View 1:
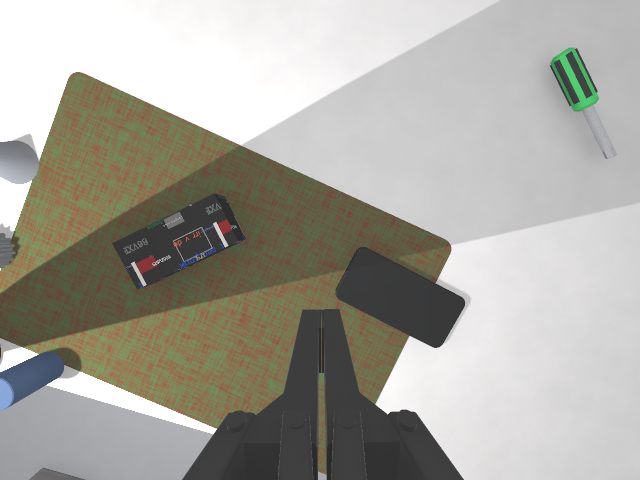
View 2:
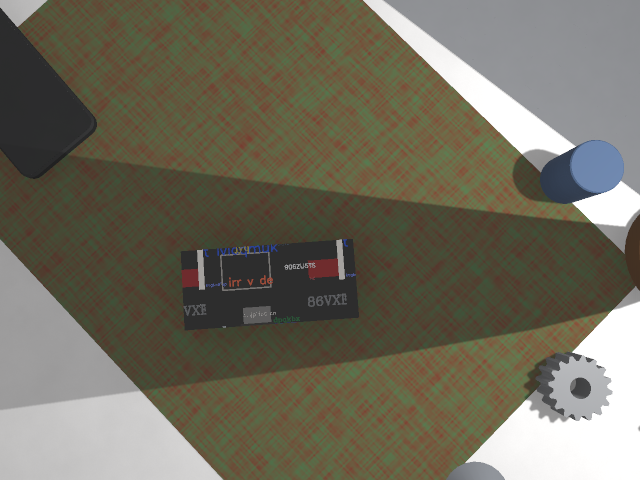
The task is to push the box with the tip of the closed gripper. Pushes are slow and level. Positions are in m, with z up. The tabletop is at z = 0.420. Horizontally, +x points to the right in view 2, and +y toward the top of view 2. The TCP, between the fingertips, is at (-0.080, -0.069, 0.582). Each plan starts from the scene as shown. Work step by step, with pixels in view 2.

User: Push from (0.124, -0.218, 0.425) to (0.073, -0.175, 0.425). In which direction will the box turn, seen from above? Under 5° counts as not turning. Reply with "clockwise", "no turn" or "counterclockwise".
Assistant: Center of mass: (271, 284)
Path: (362, 362) to (296, 305)
Looking along the push, its line passes 0.001 m left of the center of mass.
The fingertip meets that side 45° from head-on, so it slides along it, and the force ends up right of the center of mass.
That turns it counterclockwise.
Answer: counterclockwise

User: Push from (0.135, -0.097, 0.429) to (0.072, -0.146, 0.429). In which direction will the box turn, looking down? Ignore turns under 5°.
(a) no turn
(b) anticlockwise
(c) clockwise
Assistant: Center of mass: (271, 284)
Path: (377, 203) to (294, 266)
The line of the push goes through the center of mass.
The fingertip meets that side 56° from head-on, so it slides along it, and the force ends up left of the center of mass.
That turns it clockwise.
Answer: c

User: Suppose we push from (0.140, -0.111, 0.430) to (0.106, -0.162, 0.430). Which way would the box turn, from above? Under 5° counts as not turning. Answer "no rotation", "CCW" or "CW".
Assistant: Center of mass: (271, 284)
Path: (383, 221) to (339, 288)
Looking along the push, its line passes 0.044 m left of the center of mass.
Pushing on the left turns it clockwise.
Answer: CW

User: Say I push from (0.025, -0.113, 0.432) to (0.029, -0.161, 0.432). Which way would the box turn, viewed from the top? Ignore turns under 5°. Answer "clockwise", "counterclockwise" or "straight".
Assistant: Center of mass: (271, 284)
Path: (232, 223) to (236, 286)
Looking along the push, its line passes 0.027 m right of the center of mass.
Pushing on the right turns it counterclockwise.
Answer: counterclockwise

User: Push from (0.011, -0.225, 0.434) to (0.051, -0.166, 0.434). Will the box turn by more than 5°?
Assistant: Center of mass: (271, 284)
Path: (211, 373) to (265, 294)
The line of the push goes through the center of mass.
The fingertip meets that side 38° from head-on, so it slides along it, and the force ends up left of the center of mass.
That turns it clockwise.
Answer: Yes
